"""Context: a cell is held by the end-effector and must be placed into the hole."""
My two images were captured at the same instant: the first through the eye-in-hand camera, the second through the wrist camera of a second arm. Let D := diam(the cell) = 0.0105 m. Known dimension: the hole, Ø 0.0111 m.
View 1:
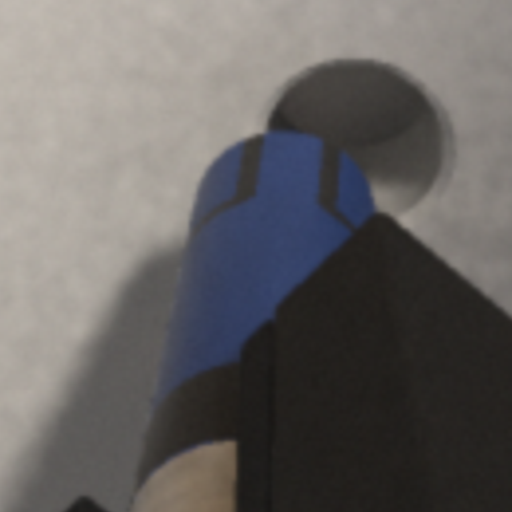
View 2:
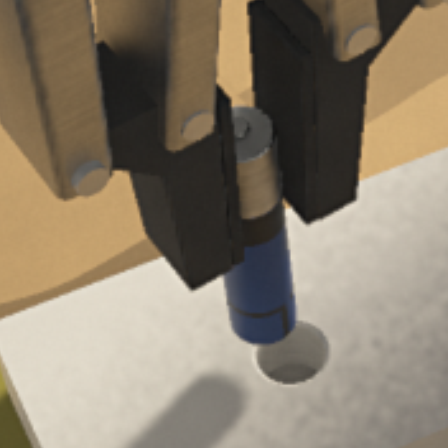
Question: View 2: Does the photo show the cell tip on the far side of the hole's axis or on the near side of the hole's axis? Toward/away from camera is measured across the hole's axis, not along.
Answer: Far side
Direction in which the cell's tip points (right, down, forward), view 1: [0.06, -0.31, 0.95]
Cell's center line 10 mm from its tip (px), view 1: x=274, y=298
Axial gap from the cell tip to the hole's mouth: 8.0 mm
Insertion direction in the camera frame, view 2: [0.03, 0.55, 0.83]
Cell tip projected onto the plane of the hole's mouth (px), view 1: x=288, y=149
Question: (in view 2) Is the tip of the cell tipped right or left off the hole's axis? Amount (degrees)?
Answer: 1.4 degrees right
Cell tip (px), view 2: x=263, y=319
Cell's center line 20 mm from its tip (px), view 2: x=252, y=240
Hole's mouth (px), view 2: x=290, y=352
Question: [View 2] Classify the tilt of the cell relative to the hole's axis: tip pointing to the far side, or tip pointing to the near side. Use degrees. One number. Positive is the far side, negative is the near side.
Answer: -1.4
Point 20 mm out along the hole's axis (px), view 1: x=355, y=323
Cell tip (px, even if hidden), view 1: x=284, y=211
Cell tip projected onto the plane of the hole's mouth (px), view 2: x=266, y=347
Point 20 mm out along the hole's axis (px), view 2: x=284, y=279
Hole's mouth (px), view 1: x=353, y=152
